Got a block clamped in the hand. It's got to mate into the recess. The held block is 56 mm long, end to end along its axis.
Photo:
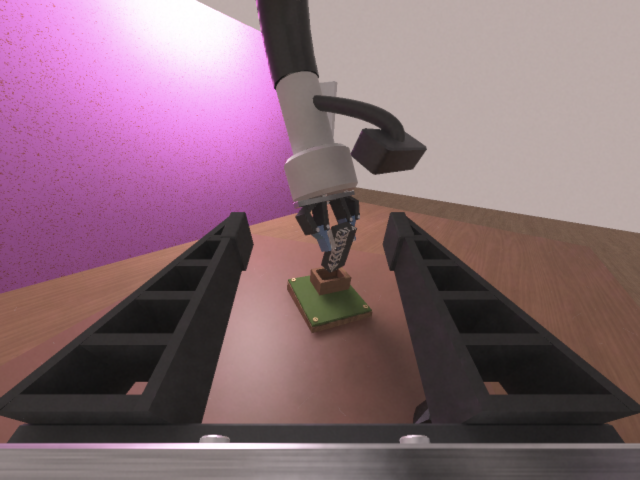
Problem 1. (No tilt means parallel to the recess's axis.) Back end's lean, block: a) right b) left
a

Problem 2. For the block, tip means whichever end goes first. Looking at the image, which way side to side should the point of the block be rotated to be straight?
Right

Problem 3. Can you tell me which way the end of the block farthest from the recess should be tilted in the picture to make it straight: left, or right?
Left

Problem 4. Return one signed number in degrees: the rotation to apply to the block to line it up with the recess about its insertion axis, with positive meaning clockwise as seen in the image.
20.2

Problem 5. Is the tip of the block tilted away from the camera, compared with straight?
Yes

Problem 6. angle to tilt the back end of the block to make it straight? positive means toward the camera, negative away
-5.7°

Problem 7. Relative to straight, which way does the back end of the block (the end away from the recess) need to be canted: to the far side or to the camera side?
Far side
